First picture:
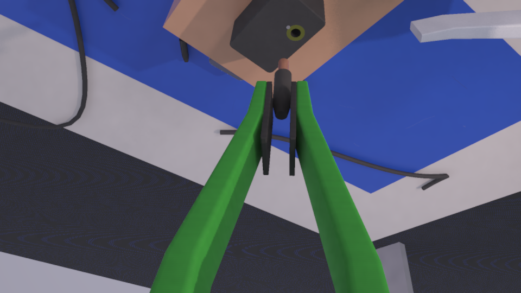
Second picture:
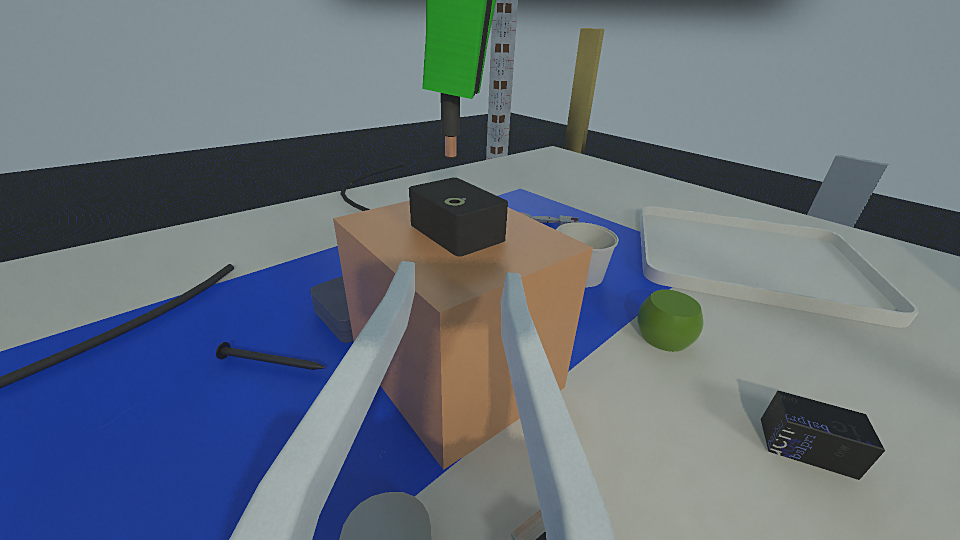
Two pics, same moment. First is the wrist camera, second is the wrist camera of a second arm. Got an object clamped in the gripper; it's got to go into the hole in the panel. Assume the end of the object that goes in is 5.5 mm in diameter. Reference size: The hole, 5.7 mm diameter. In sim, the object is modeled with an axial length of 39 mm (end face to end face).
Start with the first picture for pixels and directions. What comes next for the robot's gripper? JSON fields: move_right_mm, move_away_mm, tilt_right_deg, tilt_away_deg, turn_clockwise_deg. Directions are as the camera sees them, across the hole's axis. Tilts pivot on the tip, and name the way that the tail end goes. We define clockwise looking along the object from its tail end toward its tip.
{"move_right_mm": 5.9, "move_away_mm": -3.4, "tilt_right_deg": 0, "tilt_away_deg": 0, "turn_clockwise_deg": 0}
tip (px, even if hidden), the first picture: (283, 61)
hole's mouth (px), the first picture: (295, 33)
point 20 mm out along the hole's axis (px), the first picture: (295, 55)
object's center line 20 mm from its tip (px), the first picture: (282, 87)
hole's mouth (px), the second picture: (454, 201)
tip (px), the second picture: (450, 157)
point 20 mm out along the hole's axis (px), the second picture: (454, 161)
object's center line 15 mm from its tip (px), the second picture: (450, 125)
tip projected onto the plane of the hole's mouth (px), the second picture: (450, 196)
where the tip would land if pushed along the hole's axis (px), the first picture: (284, 38)
